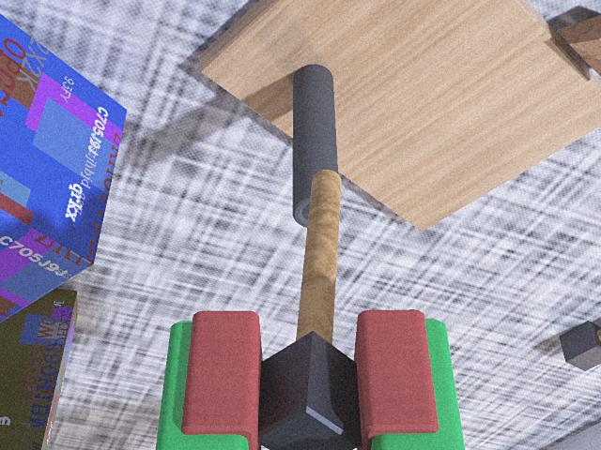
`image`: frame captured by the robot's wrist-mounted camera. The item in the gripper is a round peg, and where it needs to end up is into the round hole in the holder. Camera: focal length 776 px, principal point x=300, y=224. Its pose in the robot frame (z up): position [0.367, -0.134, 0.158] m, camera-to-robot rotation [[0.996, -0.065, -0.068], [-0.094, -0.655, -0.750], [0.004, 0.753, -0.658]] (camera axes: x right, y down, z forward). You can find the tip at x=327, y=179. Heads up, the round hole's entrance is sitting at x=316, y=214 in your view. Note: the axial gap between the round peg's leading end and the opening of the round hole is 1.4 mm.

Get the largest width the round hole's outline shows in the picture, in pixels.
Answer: 29 px
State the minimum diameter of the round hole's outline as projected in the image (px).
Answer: 19 px
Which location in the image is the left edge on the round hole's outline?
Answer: x=301, y=215
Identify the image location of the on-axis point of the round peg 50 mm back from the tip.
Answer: x=310, y=388
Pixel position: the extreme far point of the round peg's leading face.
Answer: x=327, y=187
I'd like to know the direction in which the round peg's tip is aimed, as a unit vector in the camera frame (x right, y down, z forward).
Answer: [0.07, -0.65, 0.76]
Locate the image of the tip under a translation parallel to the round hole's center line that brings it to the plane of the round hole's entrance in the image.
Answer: x=326, y=174
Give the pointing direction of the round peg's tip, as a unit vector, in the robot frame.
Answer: [0.06, -0.15, -0.99]
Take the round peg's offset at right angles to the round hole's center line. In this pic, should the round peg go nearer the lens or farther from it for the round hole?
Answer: Farther
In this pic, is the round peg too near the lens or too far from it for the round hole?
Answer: Too near
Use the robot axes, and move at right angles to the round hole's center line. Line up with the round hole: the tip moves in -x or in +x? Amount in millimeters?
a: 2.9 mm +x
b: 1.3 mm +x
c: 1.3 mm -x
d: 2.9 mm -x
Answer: d
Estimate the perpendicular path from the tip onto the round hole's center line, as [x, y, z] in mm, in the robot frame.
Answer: [-2.9, -11.6, 0.0]
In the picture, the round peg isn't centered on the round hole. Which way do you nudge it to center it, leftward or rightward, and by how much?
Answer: Leftward, 2.3 mm
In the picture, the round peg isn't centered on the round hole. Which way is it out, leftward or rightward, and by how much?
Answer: Rightward, 2.3 mm
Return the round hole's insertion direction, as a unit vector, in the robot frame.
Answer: [0.00, 0.00, -1.00]
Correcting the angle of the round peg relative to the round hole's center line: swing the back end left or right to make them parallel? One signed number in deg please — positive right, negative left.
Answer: 4
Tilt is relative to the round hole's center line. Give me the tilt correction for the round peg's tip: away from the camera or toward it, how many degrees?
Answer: Toward the camera, 8°
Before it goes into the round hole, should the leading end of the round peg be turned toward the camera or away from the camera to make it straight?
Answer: toward
